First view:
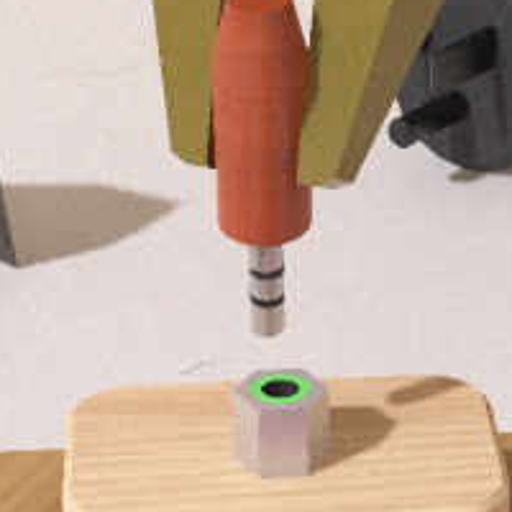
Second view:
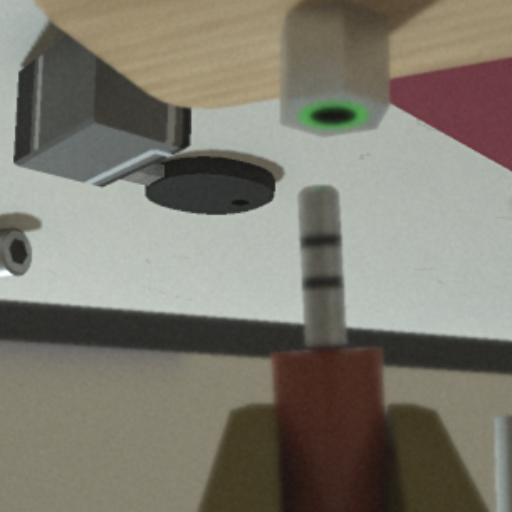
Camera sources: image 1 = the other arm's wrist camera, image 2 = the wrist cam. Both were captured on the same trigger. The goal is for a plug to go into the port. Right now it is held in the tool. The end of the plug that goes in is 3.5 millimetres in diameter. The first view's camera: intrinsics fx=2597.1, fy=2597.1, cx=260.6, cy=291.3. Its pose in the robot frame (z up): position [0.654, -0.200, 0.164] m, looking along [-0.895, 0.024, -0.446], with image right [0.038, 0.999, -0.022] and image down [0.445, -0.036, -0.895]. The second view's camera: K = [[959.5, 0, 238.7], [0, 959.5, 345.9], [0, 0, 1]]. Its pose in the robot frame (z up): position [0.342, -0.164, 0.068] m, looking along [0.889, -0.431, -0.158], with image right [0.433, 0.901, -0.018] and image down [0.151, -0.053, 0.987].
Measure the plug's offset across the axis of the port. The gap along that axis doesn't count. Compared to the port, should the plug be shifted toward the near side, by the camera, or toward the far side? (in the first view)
Toward the near side, 0.6 mm.
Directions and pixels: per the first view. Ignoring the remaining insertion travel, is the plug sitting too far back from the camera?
Yes.
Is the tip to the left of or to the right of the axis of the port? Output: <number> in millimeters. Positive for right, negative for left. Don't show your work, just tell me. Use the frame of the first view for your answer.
-1.1
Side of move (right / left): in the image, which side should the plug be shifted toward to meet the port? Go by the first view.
Right
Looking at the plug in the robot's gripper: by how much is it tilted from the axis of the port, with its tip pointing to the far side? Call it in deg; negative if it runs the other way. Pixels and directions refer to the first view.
10.3
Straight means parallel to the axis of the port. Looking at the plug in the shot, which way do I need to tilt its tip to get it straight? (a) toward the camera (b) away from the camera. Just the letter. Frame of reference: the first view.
a
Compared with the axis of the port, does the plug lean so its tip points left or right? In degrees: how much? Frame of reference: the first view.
Right, 0.2 degrees
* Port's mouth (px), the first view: (280, 389)
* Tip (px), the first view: (268, 330)
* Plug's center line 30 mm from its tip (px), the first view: (261, 83)
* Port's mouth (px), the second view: (333, 115)
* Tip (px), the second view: (318, 187)
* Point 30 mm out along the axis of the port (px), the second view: (332, 463)
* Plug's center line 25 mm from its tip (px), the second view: (332, 478)
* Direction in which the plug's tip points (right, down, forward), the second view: [-0.05, -1.00, -0.01]
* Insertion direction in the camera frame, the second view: [0.02, -0.99, 0.16]
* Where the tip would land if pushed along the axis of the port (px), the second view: (318, 114)
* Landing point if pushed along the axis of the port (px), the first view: (269, 386)
